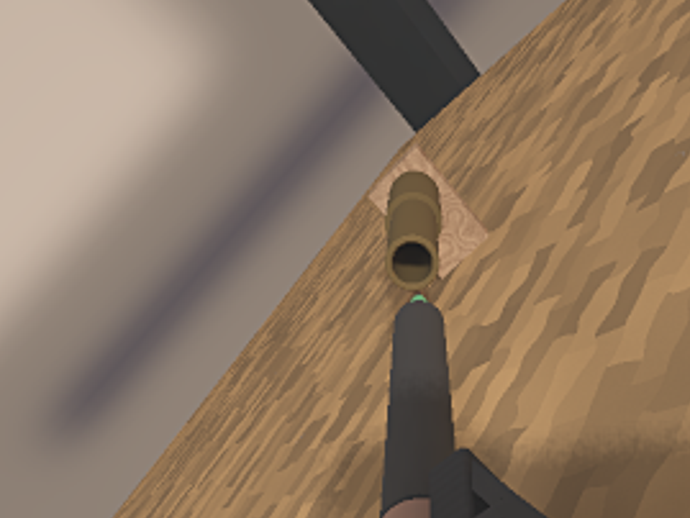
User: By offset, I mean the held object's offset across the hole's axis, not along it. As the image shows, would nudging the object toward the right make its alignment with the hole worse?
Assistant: Yes
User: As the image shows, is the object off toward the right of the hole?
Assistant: Yes
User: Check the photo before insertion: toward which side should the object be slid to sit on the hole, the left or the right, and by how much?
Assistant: The left, 1.9 mm
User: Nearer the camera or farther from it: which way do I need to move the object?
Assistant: Farther from it.
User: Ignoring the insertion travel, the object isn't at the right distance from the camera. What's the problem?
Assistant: It's too close to the camera.
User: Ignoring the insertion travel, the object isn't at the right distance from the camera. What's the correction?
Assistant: Move it farther from the camera.
